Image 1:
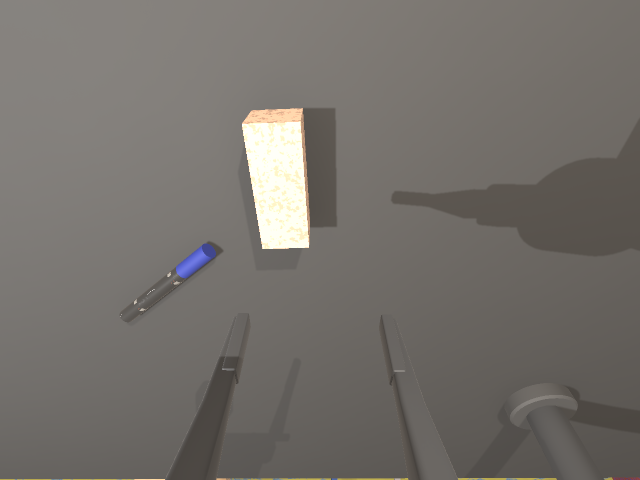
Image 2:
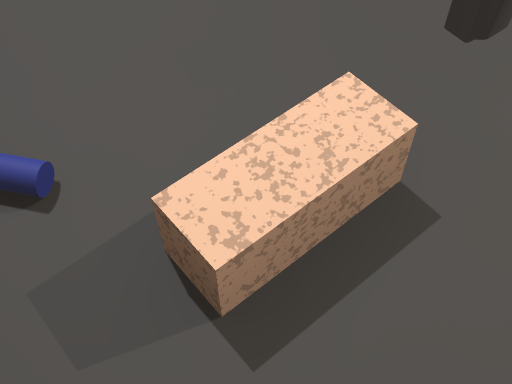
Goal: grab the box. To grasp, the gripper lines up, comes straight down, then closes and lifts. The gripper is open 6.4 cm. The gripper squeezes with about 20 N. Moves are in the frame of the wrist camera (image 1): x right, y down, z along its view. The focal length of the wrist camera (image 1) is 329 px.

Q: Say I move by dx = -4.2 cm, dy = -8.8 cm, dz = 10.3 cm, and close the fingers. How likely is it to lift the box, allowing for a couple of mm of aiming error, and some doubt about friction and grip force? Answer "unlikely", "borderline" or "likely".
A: borderline

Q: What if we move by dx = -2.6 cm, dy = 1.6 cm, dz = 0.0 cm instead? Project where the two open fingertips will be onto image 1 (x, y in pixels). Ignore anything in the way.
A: [198, 351] and [327, 353]

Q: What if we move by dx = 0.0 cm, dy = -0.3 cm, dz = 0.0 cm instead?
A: [250, 313] and [379, 315]
